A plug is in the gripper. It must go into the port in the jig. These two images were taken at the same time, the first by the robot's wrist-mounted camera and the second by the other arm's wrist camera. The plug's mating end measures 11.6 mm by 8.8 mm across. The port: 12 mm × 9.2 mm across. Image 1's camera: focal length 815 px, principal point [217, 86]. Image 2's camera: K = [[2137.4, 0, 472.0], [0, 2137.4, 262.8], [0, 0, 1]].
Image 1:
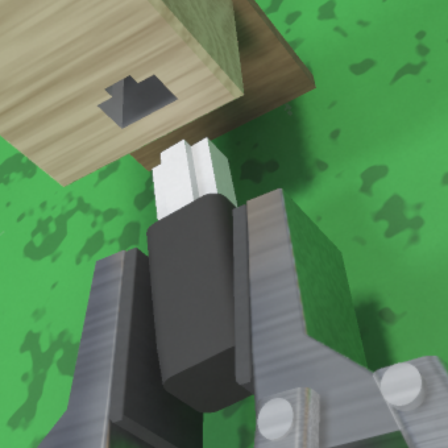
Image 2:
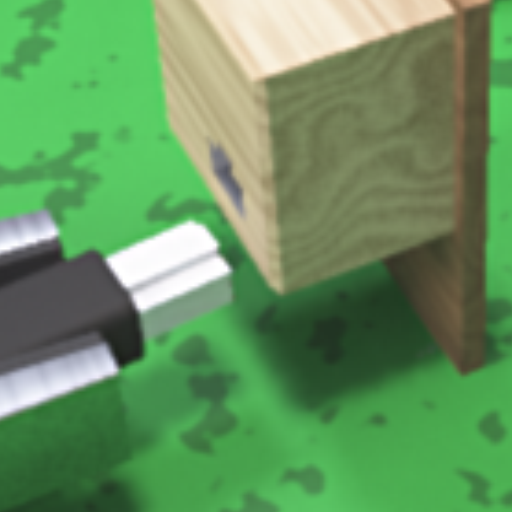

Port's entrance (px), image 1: [137, 102]
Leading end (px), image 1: [189, 162]
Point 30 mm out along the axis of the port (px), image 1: [135, 245]
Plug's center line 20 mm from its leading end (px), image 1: [203, 251]
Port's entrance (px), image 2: [226, 179]
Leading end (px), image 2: [213, 260]
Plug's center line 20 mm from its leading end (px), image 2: [89, 316]
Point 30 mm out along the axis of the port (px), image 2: [26, 249]
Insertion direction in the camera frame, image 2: [0.88, -0.34, 0.33]
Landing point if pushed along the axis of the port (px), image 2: [236, 252]
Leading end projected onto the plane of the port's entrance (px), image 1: [189, 147]
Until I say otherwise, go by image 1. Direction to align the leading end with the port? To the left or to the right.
Left
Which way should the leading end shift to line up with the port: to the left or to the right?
Left
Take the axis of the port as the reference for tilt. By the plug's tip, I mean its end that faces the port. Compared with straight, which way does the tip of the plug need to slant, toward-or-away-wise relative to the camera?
Toward the camera
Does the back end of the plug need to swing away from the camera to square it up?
Yes
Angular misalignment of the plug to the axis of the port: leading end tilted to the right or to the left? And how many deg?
4.3 degrees left
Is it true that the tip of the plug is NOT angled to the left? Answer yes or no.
no
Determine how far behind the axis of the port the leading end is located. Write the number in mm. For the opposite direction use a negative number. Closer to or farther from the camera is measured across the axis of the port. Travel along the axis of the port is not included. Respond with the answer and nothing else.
11.4
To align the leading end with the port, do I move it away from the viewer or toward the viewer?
Toward
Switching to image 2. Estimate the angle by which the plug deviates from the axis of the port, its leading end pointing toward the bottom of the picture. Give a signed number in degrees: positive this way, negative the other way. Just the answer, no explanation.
-3.9
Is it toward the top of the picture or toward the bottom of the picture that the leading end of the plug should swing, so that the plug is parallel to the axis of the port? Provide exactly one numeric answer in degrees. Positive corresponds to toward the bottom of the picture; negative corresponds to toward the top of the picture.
3.9
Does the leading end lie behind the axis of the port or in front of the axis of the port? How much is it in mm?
10.0 mm behind
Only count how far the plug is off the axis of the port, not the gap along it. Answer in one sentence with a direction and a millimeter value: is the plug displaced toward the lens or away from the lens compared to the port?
It is displaced 10.0 mm away from the lens.
